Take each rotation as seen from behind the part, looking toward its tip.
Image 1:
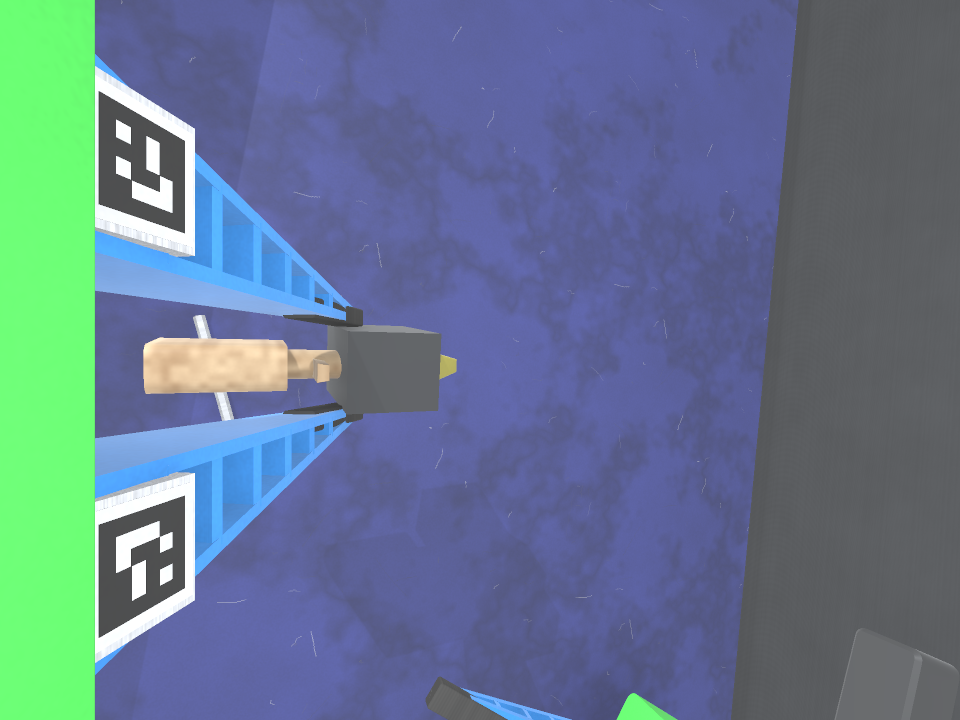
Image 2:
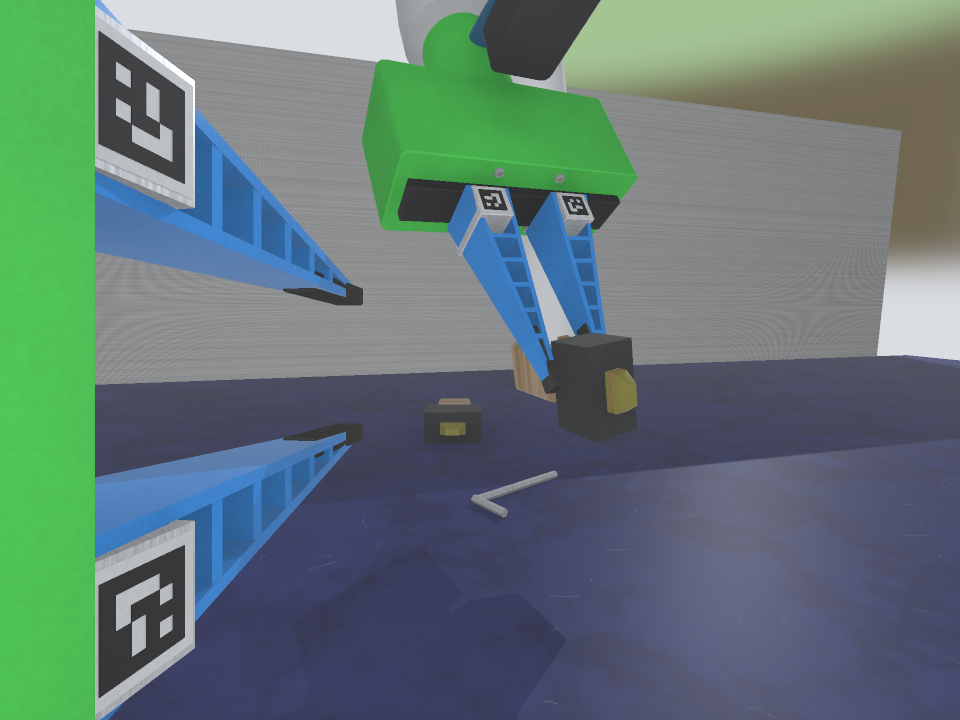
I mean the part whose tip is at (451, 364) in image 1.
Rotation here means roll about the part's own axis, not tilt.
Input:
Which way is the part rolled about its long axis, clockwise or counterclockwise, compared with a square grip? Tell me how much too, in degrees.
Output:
clockwise, 7.1 deg
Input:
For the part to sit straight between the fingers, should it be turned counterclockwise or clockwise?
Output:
counterclockwise
